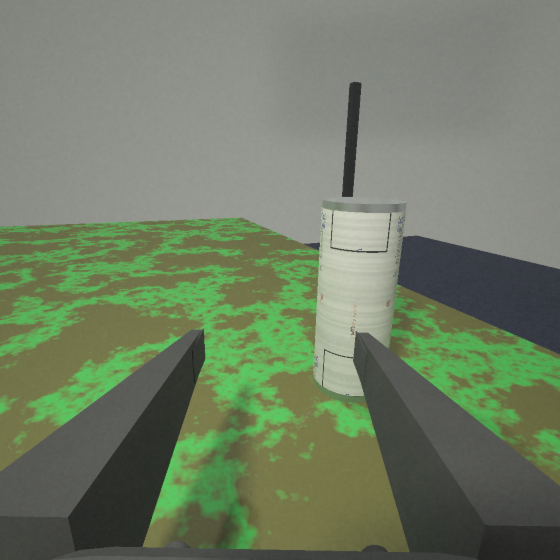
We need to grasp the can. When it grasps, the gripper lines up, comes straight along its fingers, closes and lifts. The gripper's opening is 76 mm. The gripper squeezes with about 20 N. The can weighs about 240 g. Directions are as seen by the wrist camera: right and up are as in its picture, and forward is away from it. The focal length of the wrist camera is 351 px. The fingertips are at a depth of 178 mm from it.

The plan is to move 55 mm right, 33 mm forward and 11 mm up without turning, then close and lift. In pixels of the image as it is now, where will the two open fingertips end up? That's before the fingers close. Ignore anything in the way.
(307, 316) and (433, 318)

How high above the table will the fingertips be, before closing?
68 mm

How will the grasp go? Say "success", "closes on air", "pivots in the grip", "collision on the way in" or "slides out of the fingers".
closes on air

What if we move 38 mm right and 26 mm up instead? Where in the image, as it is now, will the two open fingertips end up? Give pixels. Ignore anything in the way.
(279, 293) and (429, 296)

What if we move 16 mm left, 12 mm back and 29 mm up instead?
(165, 287) and (325, 290)

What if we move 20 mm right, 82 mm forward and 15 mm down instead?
(255, 344) and (357, 346)

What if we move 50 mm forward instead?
(221, 329) and (337, 331)
